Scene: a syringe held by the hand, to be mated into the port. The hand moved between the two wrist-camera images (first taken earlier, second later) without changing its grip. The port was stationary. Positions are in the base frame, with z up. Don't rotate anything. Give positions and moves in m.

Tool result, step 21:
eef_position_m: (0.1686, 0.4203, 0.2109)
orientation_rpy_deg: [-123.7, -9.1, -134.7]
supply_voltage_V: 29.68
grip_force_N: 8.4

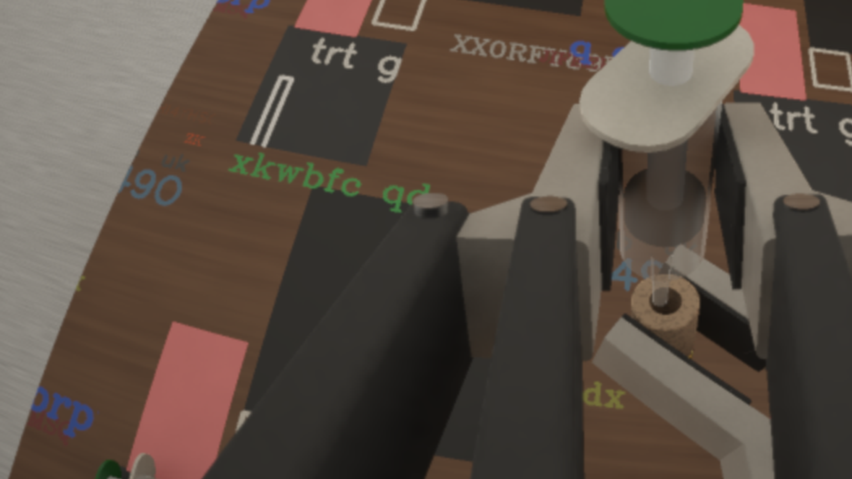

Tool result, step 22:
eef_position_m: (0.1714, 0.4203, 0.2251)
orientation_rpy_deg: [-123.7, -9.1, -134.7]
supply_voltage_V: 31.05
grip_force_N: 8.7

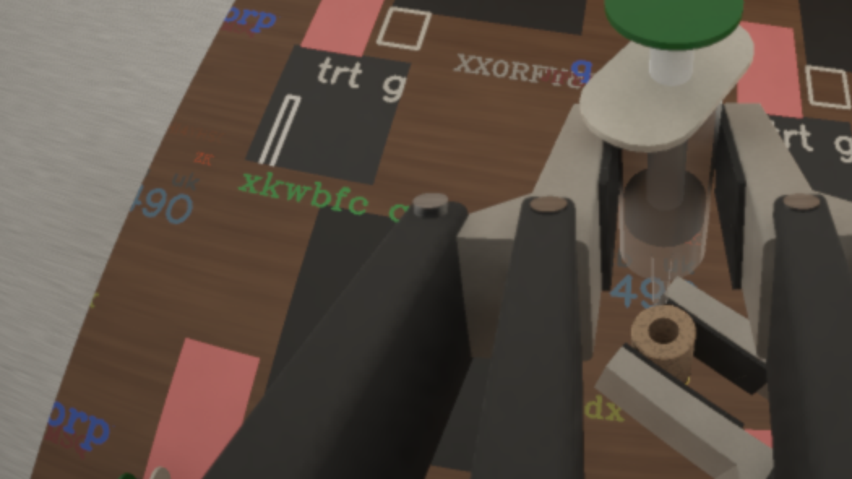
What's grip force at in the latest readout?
8.7 N

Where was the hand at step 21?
(0.1686, 0.4203, 0.2109)

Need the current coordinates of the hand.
(0.1714, 0.4203, 0.2251)
